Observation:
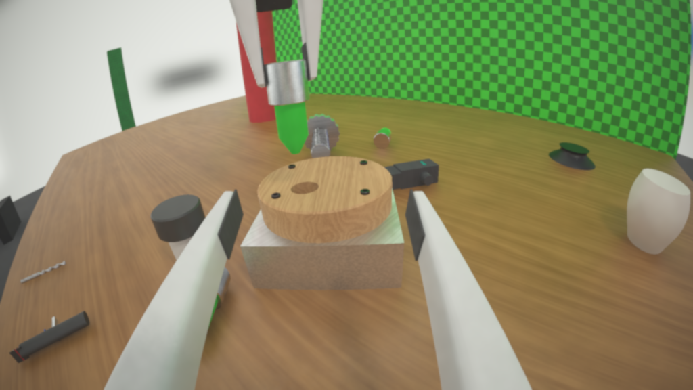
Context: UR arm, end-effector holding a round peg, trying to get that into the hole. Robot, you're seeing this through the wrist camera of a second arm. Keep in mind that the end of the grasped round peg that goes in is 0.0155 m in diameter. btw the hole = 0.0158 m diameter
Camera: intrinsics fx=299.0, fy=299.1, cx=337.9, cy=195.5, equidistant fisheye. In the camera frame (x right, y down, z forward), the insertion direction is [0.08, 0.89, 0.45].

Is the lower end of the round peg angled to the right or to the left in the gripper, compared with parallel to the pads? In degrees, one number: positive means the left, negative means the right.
0.0

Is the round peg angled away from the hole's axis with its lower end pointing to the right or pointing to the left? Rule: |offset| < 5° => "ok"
ok

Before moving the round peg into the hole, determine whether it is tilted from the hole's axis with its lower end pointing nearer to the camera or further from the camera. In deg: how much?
further, 0.7°

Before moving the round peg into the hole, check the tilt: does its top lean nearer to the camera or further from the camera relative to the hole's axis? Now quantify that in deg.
nearer, 0.7°

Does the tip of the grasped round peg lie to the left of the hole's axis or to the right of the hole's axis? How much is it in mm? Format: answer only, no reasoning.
left, 2.3 mm
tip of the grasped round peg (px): x=295, y=152
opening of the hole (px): x=304, y=187
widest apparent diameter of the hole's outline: 28 px
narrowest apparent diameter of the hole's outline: 12 px
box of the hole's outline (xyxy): [290, 181, 318, 194]
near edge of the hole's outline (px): x=305, y=193
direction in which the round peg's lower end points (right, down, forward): [0.07, 0.88, 0.46]
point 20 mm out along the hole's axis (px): x=300, y=153
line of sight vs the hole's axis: 65.6°
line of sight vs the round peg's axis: 71.7°

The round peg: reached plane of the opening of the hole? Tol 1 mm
no
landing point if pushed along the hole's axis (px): x=300, y=189
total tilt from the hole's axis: 0.8°
